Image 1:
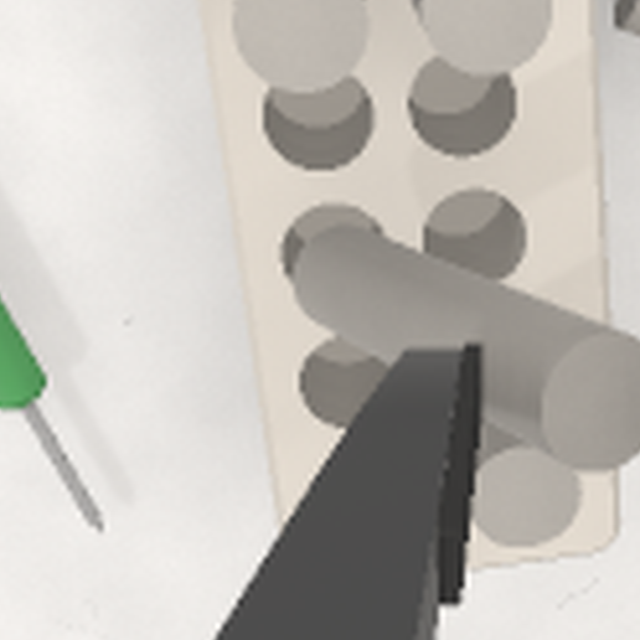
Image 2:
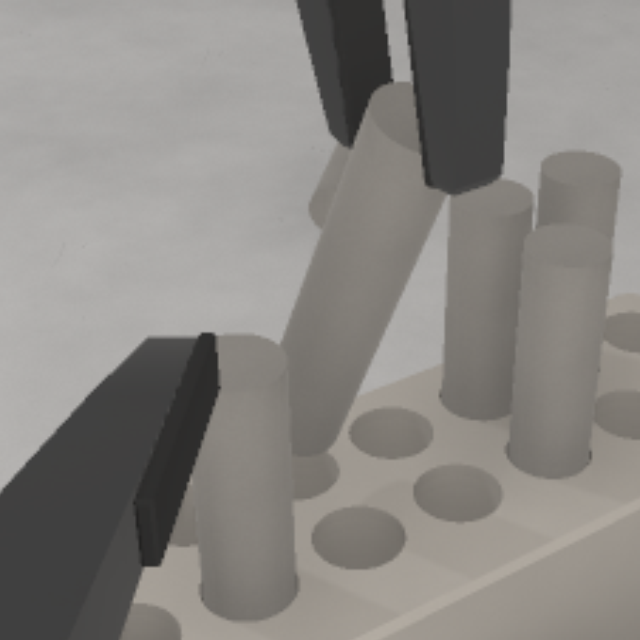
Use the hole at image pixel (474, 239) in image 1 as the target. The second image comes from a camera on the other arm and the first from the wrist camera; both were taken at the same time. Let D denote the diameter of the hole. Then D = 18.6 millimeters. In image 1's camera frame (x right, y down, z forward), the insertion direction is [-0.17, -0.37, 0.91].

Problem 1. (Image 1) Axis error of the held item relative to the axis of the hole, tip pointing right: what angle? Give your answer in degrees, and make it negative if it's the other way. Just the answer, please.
-22

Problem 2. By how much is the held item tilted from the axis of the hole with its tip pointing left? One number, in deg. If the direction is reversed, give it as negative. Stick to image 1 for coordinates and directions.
22

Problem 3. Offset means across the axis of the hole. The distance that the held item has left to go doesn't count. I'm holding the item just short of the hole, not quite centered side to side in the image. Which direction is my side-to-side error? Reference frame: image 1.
Leftward.

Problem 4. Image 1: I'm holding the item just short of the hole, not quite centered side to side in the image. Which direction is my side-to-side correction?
Rightward.

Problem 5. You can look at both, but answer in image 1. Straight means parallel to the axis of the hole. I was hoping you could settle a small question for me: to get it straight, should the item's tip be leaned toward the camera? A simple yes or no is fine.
Yes

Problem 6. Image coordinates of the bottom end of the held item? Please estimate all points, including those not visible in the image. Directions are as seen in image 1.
(342,277)

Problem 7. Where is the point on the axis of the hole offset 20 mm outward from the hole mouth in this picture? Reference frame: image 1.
(488,277)

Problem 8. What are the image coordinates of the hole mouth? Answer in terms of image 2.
(358,537)

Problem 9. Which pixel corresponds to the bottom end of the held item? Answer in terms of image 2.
(297,421)

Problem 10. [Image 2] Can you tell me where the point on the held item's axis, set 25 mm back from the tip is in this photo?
(329,343)

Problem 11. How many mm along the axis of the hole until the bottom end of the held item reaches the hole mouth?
13.6 mm

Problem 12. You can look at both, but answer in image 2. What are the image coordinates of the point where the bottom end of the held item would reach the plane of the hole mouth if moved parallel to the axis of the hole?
(299,473)

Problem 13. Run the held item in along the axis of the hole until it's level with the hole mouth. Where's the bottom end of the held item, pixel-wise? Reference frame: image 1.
(340,251)
